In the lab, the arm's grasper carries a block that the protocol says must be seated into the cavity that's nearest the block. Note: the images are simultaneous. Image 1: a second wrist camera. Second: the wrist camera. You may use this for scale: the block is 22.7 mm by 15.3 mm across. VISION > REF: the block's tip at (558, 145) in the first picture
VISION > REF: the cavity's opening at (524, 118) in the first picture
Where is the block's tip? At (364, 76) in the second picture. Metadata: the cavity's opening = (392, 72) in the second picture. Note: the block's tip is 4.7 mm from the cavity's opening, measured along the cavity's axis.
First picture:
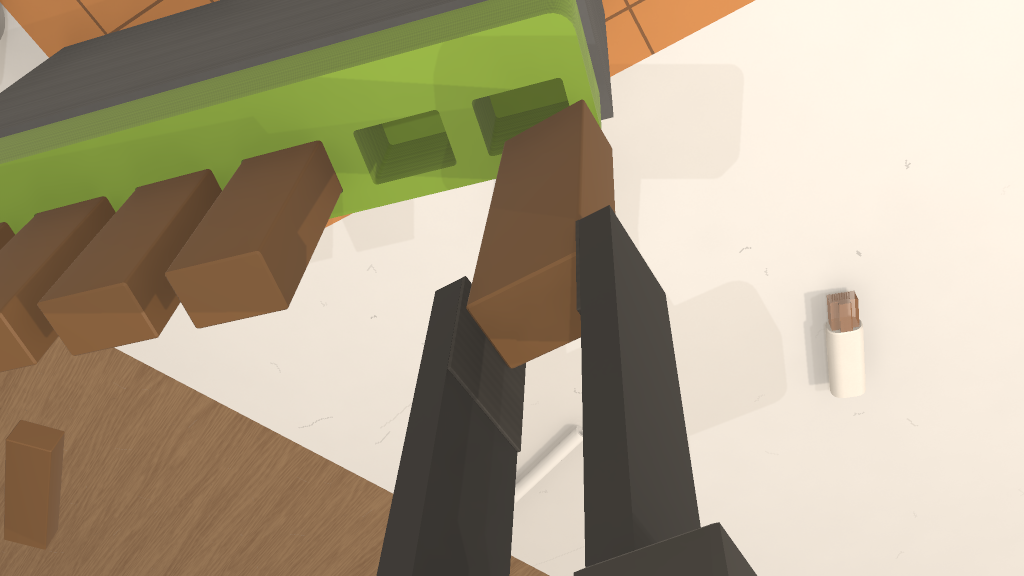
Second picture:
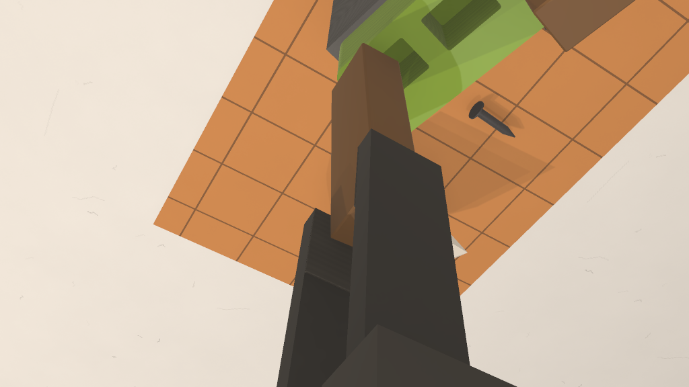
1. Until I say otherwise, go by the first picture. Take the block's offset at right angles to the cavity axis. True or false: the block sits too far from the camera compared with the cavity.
True
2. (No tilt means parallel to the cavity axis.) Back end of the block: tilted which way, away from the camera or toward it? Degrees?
Toward the camera, 3°
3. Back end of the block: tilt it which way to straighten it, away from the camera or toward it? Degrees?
Away from the camera, 3°
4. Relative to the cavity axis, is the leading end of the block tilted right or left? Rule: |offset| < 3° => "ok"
ok
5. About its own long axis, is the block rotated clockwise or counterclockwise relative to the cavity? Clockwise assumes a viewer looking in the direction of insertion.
counterclockwise
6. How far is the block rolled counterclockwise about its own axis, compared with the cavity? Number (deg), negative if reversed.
+15
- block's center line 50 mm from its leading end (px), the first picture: (549, 236)
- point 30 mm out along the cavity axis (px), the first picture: (518, 171)
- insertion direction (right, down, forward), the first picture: [0.06, -0.55, 0.83]
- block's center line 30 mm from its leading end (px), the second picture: (368, 120)
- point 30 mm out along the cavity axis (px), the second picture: (394, 111)
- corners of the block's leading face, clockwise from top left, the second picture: (363, 43), (397, 61), (366, 107), (332, 91)
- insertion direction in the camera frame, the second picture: [0.03, -0.59, 0.81]
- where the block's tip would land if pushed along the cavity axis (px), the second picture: (364, 71)
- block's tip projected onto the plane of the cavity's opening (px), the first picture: (558, 137)
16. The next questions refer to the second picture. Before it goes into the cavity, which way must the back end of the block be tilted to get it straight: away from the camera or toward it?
The back end must be tilted 3° toward the camera.
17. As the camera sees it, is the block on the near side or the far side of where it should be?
the near side
